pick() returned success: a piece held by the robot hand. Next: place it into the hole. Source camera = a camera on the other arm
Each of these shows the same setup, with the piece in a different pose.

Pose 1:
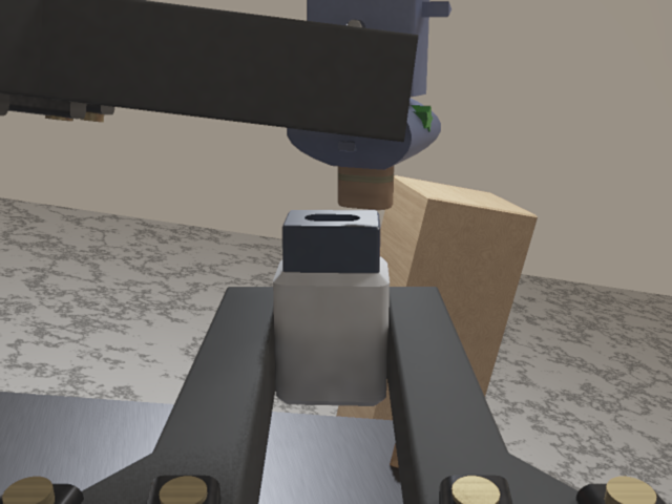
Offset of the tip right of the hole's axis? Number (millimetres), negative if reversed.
+5.1
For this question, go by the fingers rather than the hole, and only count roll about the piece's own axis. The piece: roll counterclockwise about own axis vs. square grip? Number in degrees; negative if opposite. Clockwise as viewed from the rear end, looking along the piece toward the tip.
-22
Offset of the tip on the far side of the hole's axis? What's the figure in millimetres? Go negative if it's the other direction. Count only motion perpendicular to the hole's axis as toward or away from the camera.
-2.3
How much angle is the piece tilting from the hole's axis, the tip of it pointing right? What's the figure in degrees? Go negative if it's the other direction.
0
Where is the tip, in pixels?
x=365, y=205
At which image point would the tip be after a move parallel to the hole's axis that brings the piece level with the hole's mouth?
x=364, y=221
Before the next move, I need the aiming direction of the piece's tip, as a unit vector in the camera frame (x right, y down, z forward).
[0.00, 0.96, 0.28]

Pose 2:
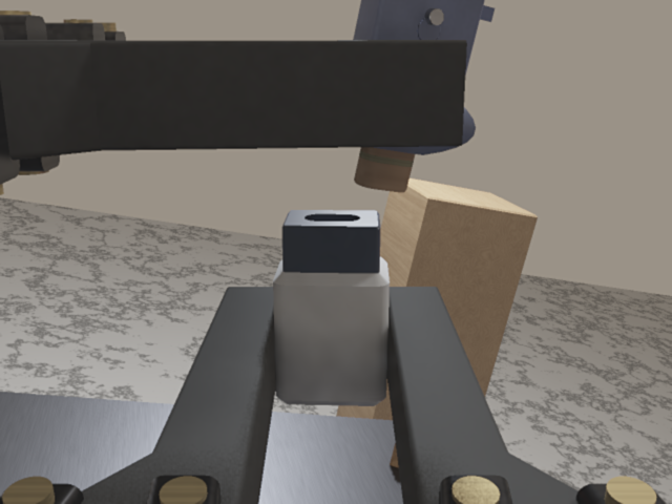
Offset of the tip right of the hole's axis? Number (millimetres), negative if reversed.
+7.4
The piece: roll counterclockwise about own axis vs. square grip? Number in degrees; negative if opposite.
+19
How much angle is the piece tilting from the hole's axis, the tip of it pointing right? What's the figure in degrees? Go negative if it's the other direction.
-12
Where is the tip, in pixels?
x=379, y=186
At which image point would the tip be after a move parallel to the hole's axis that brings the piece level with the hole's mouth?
x=379, y=217
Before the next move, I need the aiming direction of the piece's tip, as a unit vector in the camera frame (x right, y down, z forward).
[-0.20, 0.94, 0.28]

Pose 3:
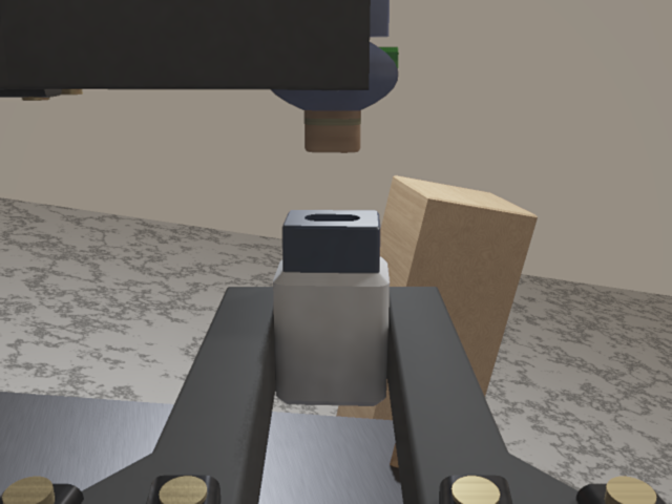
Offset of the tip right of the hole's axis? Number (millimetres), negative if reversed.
0.0
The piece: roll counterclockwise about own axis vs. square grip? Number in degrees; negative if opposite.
0
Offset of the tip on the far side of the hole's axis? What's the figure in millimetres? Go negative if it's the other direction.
0.0
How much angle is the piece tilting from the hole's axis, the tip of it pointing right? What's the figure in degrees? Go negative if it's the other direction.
0
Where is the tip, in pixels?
x=332, y=150
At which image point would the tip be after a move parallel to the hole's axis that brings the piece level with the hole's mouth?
x=332, y=217
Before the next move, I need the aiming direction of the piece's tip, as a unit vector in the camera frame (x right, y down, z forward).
[0.00, 0.96, 0.28]

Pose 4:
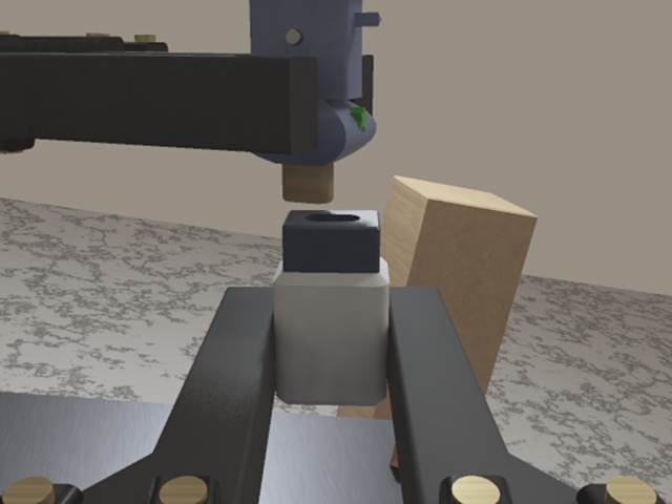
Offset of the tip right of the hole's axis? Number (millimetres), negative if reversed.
-4.0
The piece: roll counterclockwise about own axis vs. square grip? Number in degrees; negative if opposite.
+2
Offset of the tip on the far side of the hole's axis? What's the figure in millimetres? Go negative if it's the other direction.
+6.8
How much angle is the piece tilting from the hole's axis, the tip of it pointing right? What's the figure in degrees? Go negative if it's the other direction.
0
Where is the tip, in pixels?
x=307, y=200
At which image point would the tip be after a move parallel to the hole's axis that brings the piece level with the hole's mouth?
x=308, y=208
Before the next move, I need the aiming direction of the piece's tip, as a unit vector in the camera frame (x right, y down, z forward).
[0.00, 0.96, 0.27]

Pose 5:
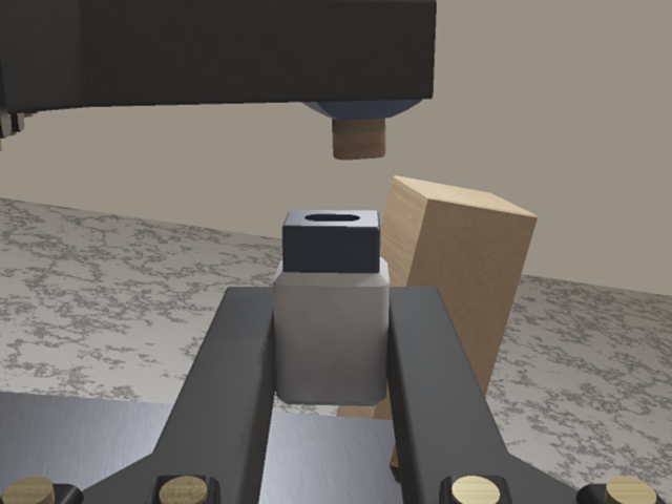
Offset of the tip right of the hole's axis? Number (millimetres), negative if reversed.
+4.2
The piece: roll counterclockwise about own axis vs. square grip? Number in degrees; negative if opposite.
-2
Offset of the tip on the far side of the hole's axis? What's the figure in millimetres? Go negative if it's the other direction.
+5.9
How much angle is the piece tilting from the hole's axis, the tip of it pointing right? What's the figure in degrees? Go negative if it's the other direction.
+2
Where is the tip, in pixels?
x=359, y=157
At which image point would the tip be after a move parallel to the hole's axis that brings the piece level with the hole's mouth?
x=358, y=209
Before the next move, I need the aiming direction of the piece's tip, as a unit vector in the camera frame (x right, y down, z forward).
[0.03, 0.96, 0.27]

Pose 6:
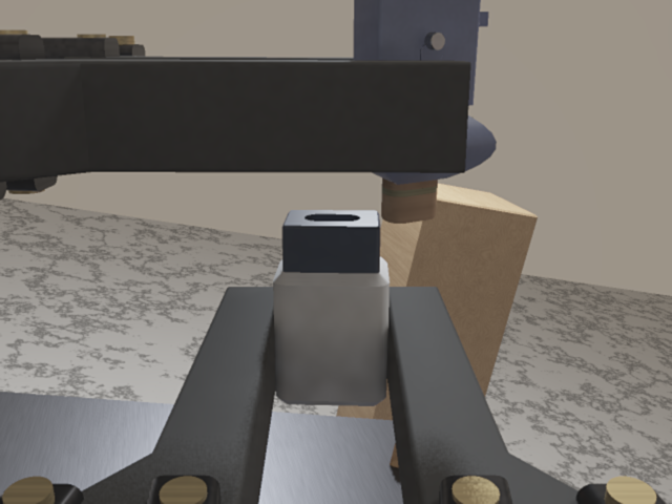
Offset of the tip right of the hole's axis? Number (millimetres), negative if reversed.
+11.7
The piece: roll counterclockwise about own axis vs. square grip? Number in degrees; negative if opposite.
+29
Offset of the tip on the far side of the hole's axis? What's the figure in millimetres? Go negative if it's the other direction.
-3.8
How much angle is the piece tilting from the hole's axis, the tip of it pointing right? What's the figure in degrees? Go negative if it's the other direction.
0
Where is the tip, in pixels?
x=408, y=217
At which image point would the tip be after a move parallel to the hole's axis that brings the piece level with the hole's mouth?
x=408, y=224
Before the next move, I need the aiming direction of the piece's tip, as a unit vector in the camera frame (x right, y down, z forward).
[-0.01, 0.94, 0.34]

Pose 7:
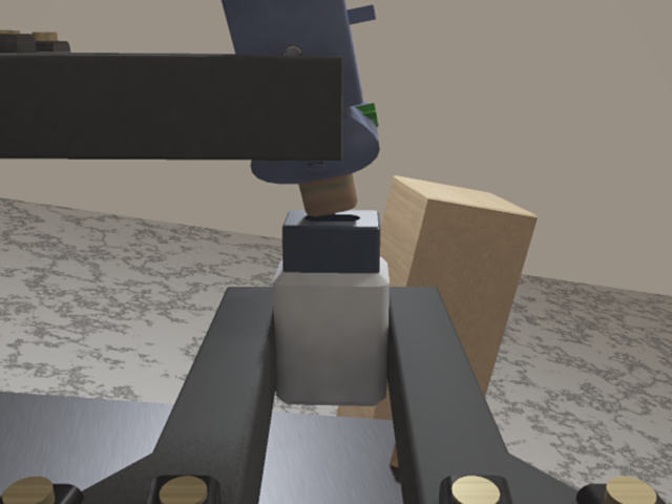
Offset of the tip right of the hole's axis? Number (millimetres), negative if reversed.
-0.1
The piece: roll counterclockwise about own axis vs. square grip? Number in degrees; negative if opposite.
-1
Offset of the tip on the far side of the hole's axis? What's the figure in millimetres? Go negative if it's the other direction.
+2.0
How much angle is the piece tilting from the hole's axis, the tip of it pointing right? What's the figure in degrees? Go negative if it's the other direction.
+12
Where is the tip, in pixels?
x=331, y=207
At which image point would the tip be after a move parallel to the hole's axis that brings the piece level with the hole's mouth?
x=331, y=214
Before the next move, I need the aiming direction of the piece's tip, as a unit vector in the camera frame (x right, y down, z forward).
[0.20, 0.86, 0.46]

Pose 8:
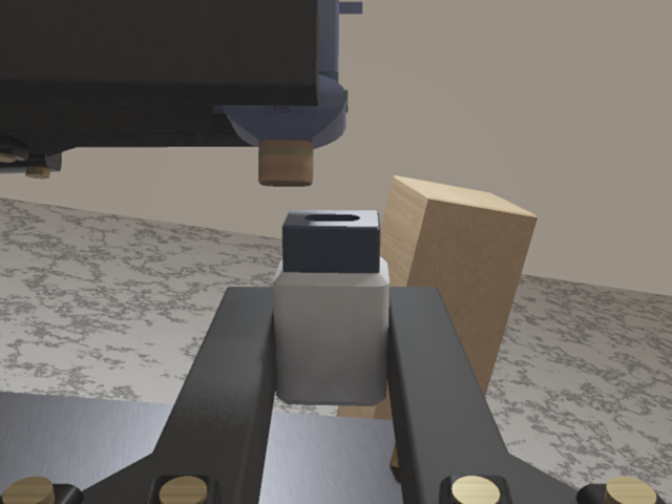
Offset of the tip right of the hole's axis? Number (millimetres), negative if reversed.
-7.3
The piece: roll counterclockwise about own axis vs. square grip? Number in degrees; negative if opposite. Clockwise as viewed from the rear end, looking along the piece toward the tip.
0
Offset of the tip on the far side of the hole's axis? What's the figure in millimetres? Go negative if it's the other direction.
+0.9
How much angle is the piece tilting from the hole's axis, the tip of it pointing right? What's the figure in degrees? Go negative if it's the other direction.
-1
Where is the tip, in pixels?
x=285, y=183
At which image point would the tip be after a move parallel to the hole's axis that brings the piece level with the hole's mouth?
x=286, y=216
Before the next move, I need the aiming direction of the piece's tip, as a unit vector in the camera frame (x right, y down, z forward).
[-0.01, 1.00, -0.10]
